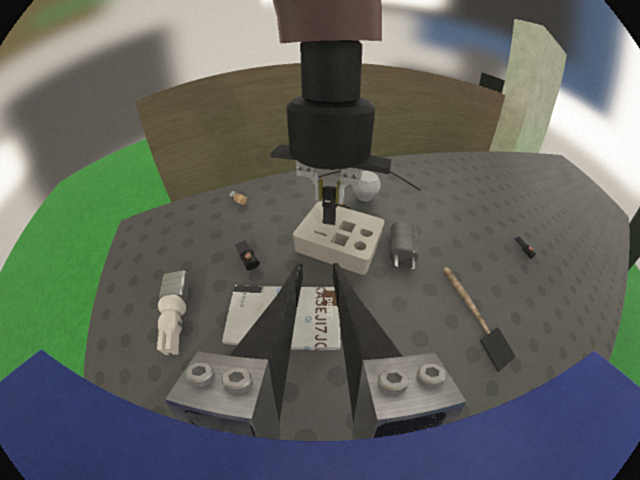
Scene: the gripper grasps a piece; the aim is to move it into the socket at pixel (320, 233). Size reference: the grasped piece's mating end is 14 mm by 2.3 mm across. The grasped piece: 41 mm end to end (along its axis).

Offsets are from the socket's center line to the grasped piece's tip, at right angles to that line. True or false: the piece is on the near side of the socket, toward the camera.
False
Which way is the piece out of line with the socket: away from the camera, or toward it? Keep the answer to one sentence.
It is out of line away from the camera.
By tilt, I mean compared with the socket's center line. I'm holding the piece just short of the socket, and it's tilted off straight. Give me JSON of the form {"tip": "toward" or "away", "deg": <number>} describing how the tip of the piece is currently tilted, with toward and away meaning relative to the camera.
{"tip": "toward", "deg": 19}
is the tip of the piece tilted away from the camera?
no
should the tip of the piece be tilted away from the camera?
yes
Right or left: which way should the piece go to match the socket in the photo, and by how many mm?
Left, 9.3 mm
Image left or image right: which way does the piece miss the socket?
Image right
